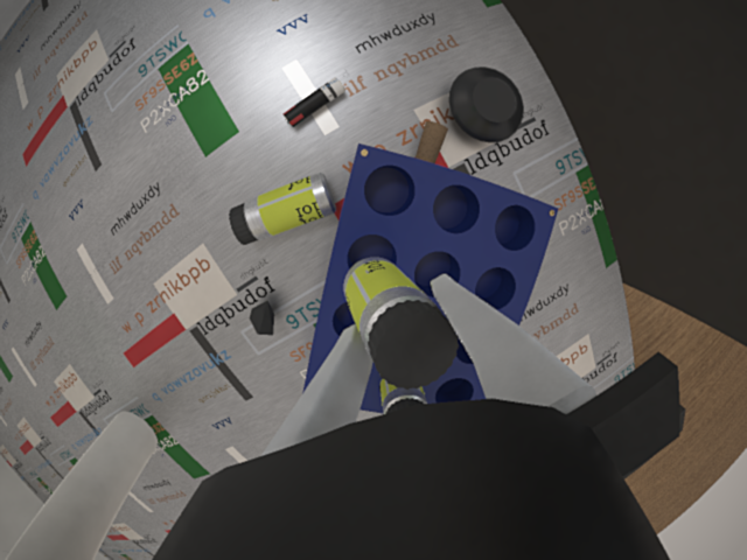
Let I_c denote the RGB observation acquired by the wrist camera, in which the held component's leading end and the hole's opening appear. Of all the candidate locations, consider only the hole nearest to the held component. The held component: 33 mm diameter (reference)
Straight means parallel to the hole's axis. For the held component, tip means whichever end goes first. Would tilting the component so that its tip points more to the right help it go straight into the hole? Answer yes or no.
yes
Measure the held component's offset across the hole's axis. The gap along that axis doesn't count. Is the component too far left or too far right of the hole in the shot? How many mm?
Left, 2 mm
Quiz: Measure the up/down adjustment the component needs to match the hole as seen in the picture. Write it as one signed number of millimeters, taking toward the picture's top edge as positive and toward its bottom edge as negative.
+4 mm
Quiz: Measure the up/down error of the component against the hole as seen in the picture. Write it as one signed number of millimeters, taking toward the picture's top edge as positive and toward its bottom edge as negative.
-4 mm
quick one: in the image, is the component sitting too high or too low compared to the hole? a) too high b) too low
b
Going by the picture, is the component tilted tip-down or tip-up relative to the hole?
tip-up
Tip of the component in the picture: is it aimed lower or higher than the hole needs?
higher
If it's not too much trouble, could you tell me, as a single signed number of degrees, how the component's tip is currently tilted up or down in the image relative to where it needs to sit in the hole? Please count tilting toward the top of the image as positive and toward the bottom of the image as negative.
+2°
